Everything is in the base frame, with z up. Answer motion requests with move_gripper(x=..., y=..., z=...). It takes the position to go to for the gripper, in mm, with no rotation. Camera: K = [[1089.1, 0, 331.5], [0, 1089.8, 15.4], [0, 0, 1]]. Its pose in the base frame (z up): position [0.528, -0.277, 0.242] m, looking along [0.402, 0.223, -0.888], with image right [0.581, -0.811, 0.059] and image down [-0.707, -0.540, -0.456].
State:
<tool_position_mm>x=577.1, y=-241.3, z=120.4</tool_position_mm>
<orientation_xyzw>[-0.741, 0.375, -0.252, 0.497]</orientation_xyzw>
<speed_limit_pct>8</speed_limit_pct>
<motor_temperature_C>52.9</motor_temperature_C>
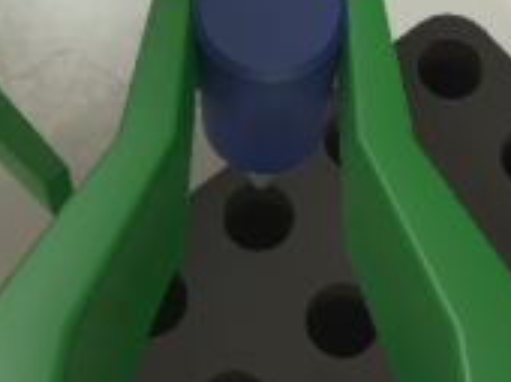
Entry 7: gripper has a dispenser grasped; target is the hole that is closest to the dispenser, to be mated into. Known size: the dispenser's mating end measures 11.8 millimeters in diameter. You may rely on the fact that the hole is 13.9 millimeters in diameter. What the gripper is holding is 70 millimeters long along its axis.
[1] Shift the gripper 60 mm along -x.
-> move_gripper(x=517.1, y=-241.3, z=120.4)
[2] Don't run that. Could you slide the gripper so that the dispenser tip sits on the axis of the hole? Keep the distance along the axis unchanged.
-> move_gripper(x=578.1, y=-240.1, z=120.4)
